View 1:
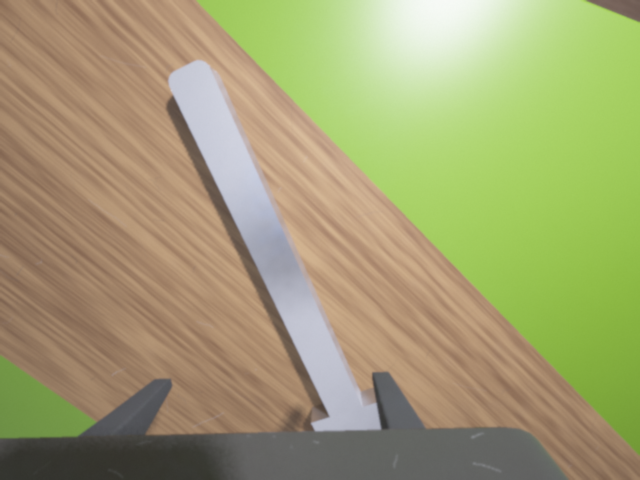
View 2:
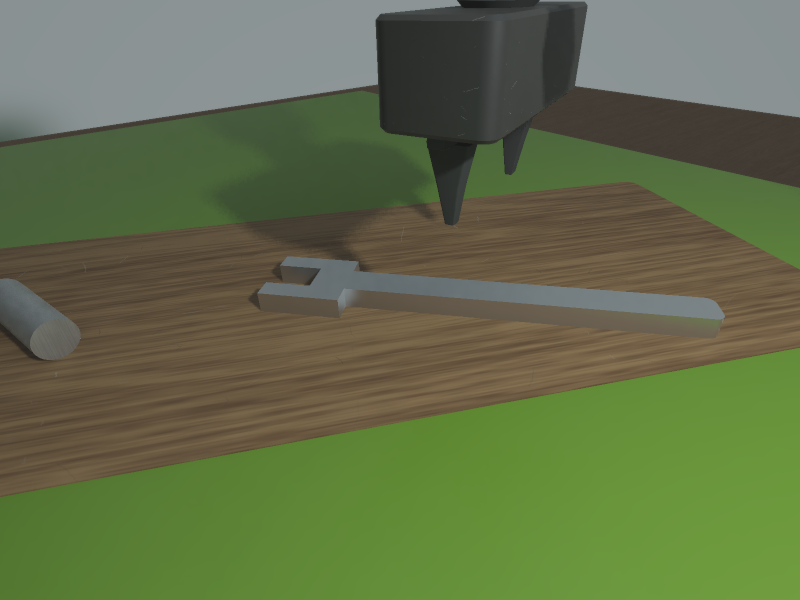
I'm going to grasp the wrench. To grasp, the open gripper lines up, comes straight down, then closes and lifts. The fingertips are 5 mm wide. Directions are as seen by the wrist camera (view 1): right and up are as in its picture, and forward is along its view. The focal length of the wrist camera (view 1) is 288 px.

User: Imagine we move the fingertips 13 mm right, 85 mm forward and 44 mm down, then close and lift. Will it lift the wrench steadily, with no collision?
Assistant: No

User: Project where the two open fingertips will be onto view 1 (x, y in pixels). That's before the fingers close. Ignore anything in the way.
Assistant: [250, 385] and [368, 381]

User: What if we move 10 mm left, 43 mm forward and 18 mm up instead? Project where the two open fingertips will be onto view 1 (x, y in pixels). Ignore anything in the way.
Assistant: [193, 315] and [340, 309]

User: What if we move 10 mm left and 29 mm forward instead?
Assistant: [180, 355] and [342, 349]

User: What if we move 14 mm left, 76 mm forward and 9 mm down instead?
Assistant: [207, 341] and [331, 337]

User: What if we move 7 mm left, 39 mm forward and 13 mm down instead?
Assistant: [195, 371] and [347, 366]
